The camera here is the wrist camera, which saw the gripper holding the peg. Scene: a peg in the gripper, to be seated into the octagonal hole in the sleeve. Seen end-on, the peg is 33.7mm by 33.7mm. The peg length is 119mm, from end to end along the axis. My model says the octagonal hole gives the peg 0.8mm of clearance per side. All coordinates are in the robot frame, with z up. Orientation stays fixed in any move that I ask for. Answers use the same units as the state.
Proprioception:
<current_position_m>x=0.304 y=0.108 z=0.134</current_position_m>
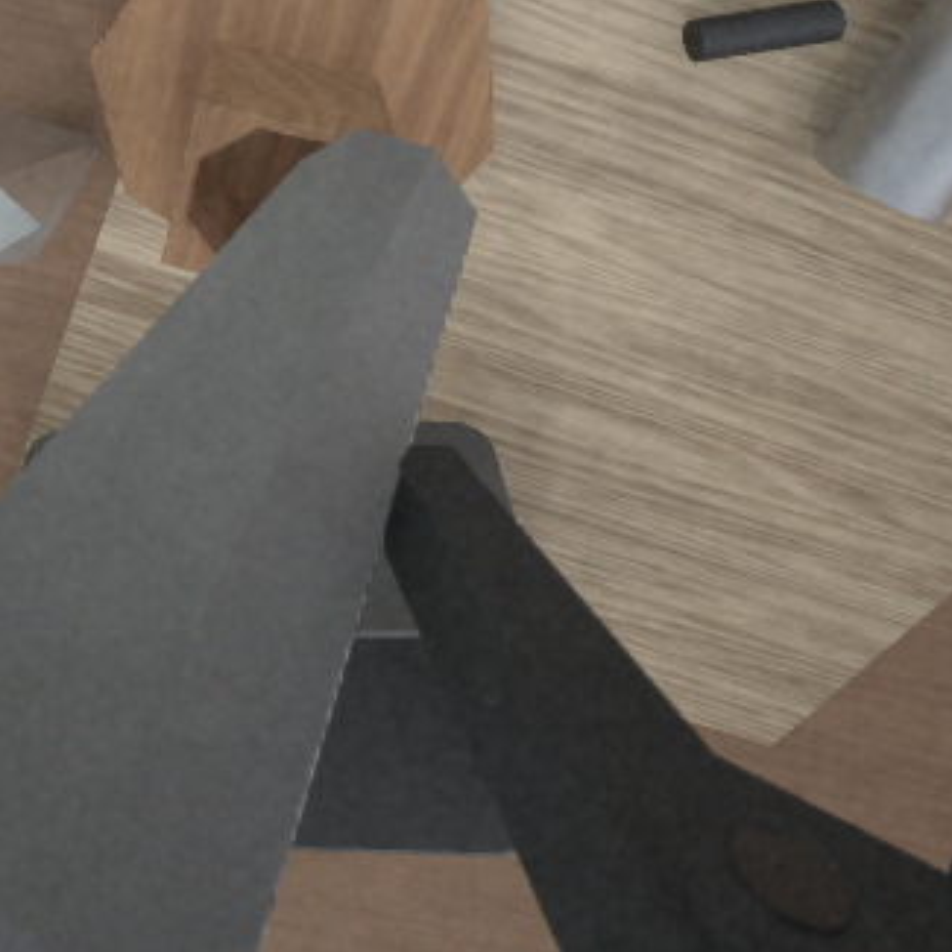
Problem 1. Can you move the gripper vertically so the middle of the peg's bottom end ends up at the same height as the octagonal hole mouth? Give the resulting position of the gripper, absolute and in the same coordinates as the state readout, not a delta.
x=0.304 y=0.108 z=0.119
